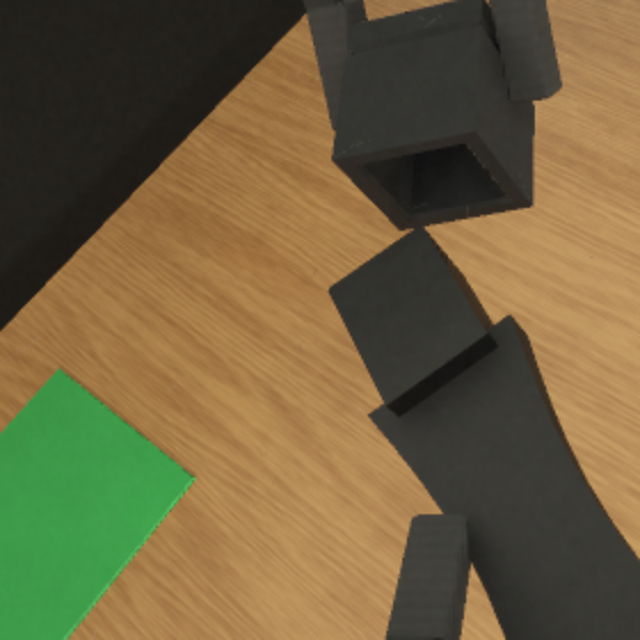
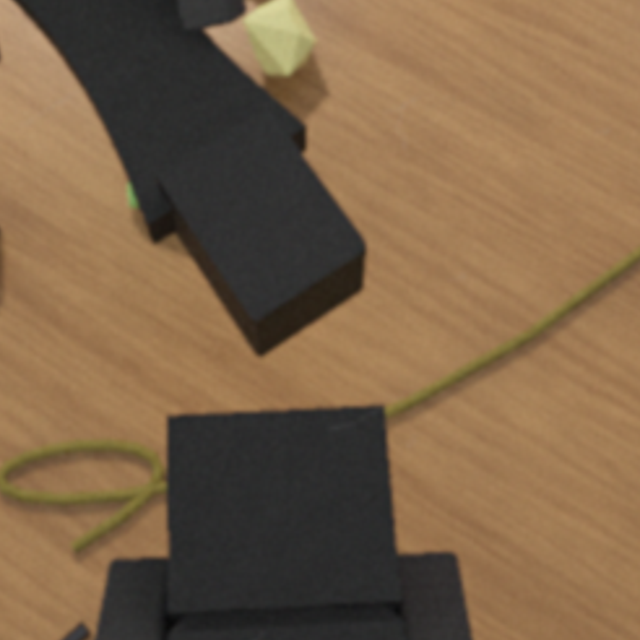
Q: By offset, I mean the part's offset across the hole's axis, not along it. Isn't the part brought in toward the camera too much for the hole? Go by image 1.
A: No

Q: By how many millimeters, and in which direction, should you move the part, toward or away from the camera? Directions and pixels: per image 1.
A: 2.5 mm toward the camera

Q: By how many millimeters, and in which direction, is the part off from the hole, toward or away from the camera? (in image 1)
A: 2.5 mm away from the camera

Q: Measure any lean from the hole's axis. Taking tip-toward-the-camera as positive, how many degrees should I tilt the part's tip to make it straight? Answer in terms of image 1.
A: 14 degrees

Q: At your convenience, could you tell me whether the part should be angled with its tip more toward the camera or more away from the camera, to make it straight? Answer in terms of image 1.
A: Toward

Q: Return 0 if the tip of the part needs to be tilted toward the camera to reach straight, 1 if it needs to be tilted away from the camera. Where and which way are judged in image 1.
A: 0

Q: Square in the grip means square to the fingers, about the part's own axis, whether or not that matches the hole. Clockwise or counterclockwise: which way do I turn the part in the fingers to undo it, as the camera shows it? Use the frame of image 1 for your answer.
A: clockwise

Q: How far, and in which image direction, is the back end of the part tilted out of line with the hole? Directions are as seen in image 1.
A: 27° to the right

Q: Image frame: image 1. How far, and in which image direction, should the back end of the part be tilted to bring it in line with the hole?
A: 27° to the left

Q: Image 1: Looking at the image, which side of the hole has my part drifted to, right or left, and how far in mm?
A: Left, 4.5 mm

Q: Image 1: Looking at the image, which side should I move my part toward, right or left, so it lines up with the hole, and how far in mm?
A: Right, 4.5 mm
